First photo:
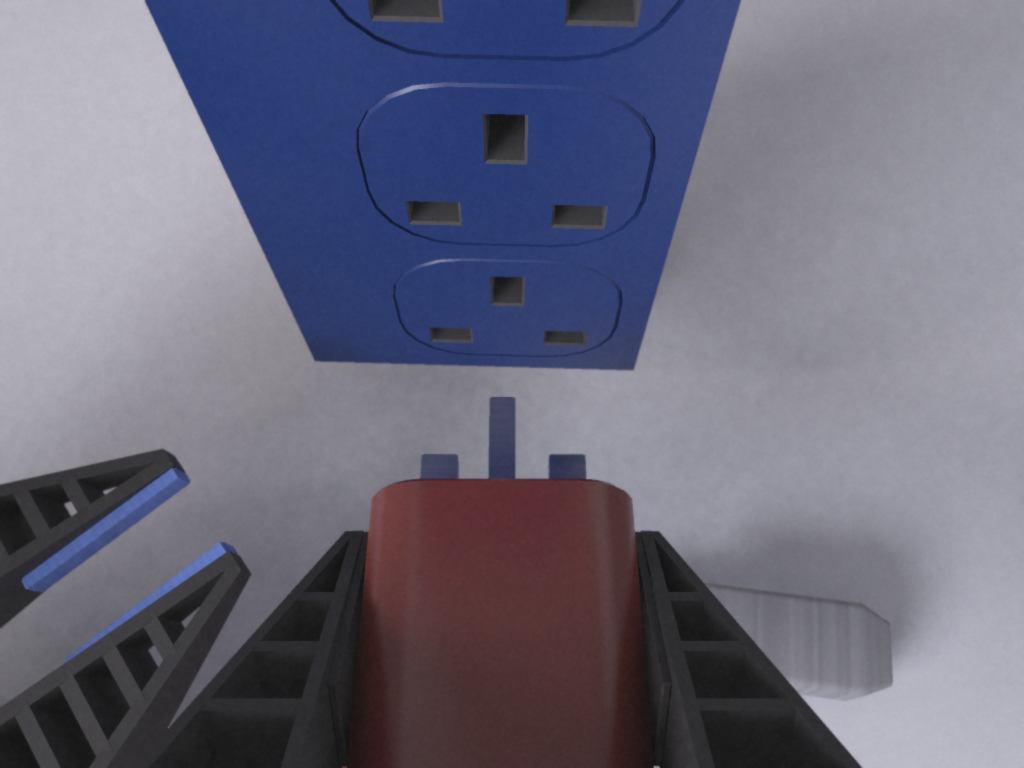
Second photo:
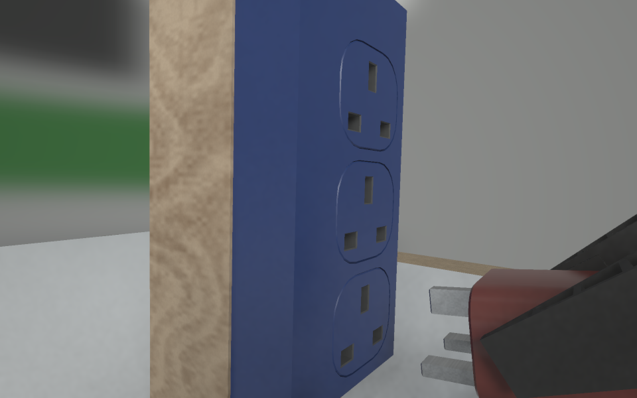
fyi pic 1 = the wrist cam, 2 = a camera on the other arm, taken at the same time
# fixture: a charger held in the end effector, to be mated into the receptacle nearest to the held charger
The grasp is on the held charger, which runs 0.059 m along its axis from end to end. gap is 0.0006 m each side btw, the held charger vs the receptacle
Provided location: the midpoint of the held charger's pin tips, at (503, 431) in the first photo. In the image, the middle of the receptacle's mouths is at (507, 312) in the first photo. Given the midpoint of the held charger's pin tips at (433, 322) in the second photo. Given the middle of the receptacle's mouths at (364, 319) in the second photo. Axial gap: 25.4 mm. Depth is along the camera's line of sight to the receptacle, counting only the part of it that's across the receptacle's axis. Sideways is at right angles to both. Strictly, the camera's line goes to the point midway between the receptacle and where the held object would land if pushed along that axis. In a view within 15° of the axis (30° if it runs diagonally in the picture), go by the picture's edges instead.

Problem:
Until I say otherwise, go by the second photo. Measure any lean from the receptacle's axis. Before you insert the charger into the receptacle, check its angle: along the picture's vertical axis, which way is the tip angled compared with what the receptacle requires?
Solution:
Down
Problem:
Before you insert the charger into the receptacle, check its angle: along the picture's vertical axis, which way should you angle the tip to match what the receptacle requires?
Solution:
Up
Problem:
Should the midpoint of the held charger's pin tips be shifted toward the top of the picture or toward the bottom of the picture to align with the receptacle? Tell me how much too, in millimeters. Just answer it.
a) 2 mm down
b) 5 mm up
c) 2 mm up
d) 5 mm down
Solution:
d
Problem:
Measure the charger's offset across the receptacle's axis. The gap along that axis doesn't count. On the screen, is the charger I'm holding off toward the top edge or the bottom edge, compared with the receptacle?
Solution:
top
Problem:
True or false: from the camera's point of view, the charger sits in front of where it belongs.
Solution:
True
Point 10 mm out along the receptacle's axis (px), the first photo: (505, 361)
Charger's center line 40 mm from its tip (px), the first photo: (501, 679)
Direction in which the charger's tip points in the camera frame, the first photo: [0.00, -0.85, 0.53]
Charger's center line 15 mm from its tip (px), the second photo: (482, 327)
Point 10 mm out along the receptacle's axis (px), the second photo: (389, 326)
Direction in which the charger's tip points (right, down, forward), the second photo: [-0.82, 0.08, 0.57]
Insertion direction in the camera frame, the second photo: [-0.80, -0.06, 0.60]
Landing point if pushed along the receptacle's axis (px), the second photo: (365, 305)
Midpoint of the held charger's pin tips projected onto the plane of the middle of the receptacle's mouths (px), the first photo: (508, 298)
